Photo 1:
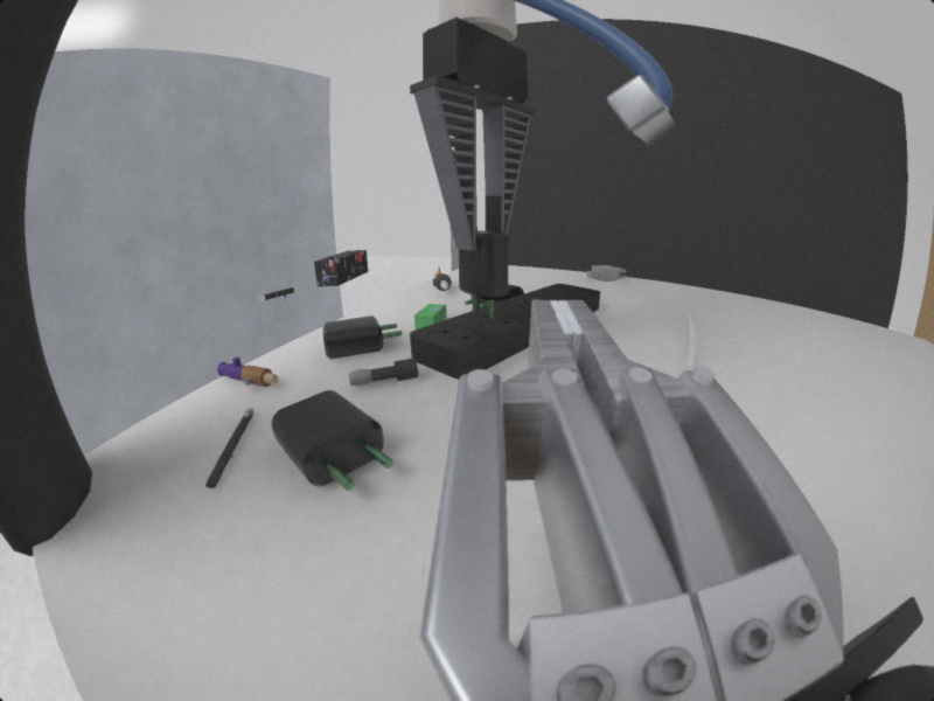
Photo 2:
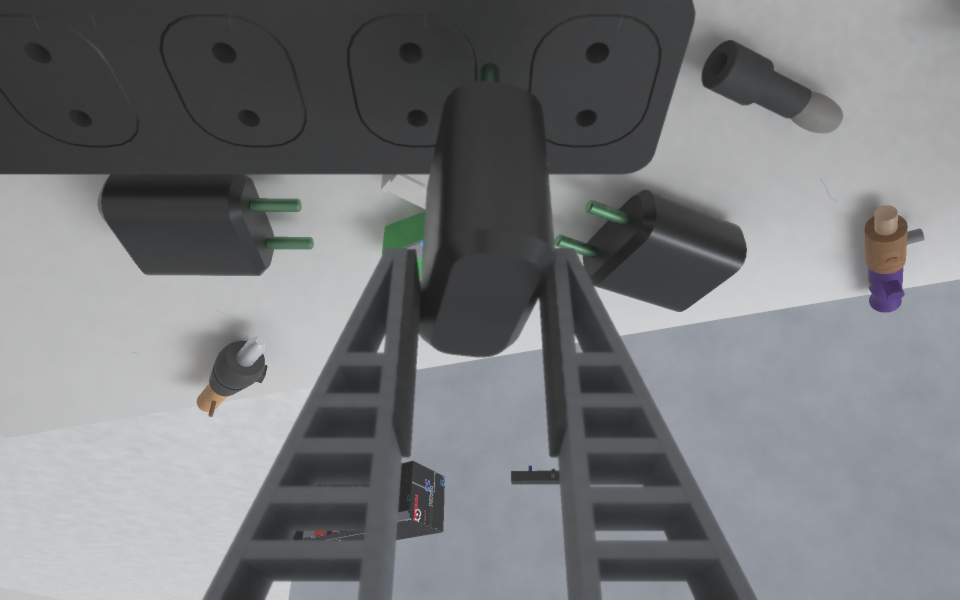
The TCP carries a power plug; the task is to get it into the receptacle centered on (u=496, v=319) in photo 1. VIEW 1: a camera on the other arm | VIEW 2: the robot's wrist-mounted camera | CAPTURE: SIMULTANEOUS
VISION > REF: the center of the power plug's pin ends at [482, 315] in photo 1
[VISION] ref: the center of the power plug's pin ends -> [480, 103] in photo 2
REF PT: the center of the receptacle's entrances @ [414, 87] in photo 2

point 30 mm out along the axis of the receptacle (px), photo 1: [496, 280]
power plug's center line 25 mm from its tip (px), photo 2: [481, 177]
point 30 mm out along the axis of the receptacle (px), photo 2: [406, 173]
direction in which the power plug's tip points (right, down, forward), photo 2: [0.00, -0.82, 0.57]
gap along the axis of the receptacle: 7 mm
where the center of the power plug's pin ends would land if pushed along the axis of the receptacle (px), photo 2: [480, 85]
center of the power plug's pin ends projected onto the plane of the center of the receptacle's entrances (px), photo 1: [482, 324]
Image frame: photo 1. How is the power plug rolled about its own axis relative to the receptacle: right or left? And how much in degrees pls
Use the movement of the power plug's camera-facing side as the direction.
12° left
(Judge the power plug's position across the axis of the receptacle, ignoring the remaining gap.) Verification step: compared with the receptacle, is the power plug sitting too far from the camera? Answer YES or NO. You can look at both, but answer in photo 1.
NO
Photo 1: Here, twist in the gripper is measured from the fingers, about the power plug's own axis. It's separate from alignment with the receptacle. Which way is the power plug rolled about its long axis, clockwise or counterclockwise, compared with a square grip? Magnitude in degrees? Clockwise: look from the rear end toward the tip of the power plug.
12° clockwise
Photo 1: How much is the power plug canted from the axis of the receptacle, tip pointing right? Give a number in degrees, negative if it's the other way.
0
